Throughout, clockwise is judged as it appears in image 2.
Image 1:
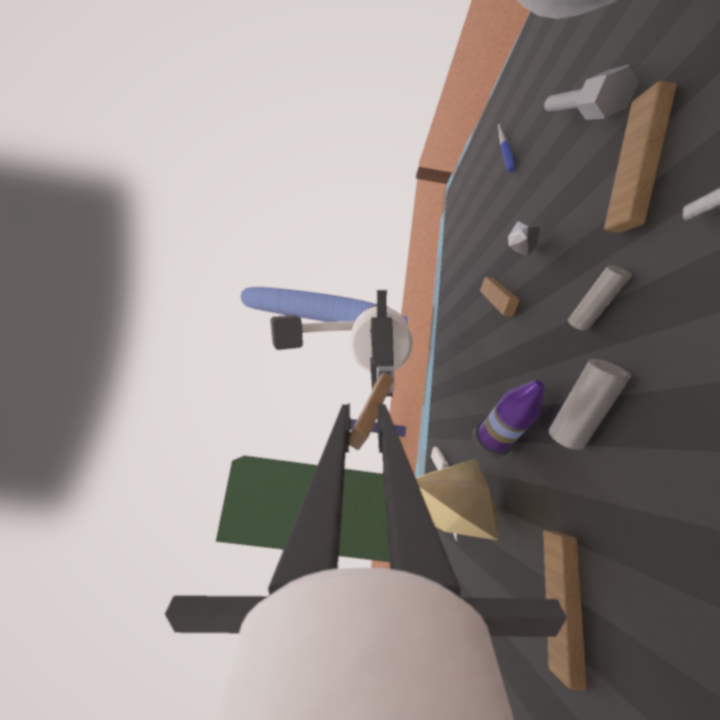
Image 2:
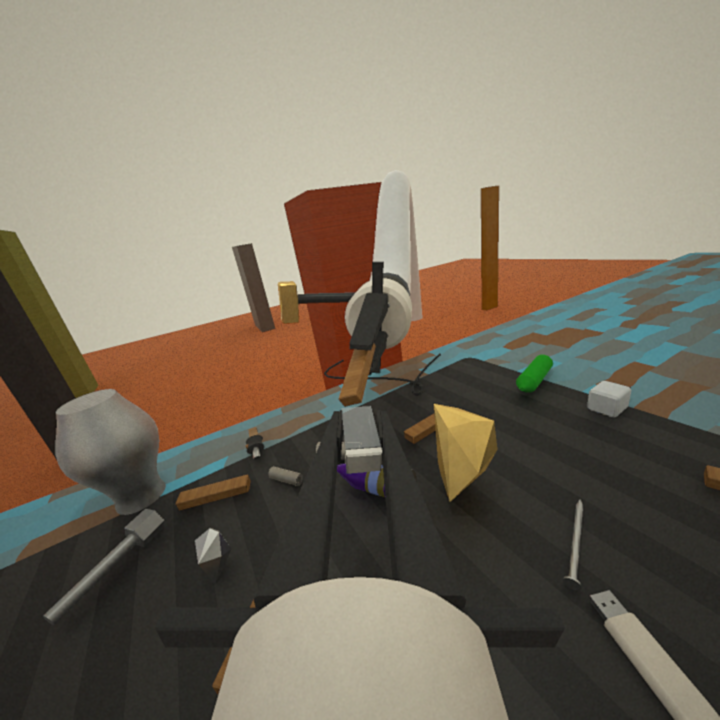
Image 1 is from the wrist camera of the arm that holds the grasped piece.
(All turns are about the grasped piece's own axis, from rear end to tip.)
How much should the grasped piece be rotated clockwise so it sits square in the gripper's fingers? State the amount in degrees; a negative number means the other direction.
27
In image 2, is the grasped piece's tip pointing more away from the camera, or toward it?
toward
